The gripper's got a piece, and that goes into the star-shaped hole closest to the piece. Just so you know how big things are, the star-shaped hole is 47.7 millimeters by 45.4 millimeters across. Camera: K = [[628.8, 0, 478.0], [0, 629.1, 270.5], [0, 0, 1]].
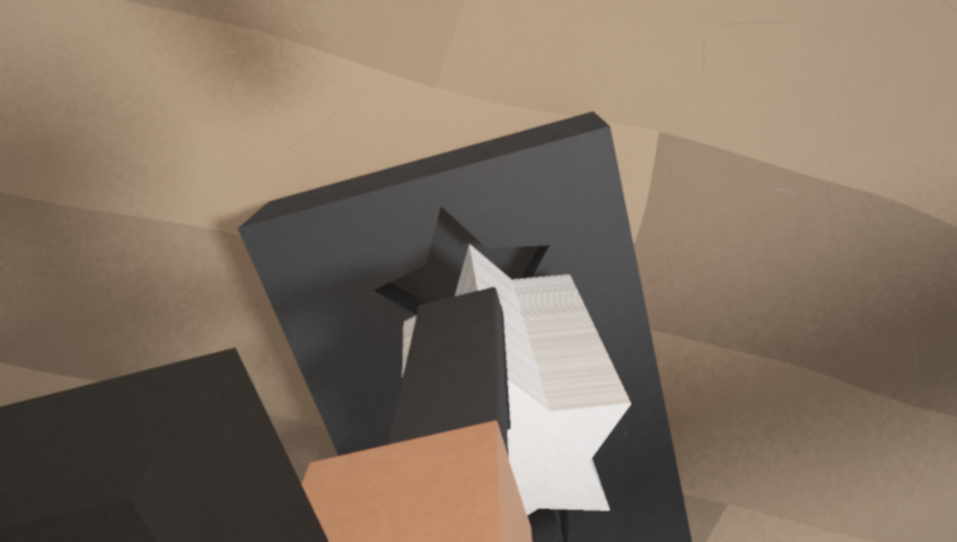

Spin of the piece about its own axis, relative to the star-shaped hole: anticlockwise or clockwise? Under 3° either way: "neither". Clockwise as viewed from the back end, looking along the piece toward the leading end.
neither
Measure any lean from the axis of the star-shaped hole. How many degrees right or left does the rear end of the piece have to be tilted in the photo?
6° left.
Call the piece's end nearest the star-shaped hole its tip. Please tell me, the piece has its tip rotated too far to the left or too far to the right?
Too far to the left.
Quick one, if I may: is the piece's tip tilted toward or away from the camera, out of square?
Toward
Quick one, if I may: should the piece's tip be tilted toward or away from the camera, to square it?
Away
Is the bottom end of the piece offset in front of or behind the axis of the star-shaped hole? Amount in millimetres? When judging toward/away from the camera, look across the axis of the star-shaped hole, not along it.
3.9 mm behind
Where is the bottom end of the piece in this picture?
[493, 321]
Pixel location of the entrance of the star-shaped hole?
[468, 294]
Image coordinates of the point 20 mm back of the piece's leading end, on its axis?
[503, 367]
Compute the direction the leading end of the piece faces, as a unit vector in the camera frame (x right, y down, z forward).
[-0.09, -0.46, 0.88]
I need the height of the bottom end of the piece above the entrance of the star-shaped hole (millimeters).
7.5
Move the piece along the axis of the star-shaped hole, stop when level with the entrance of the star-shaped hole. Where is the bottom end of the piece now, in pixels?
[493, 308]
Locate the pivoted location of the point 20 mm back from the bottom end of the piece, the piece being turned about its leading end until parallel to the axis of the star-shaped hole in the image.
[494, 361]
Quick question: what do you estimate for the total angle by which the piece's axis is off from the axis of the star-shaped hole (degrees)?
8
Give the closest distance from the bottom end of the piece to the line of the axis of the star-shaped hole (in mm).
7.6
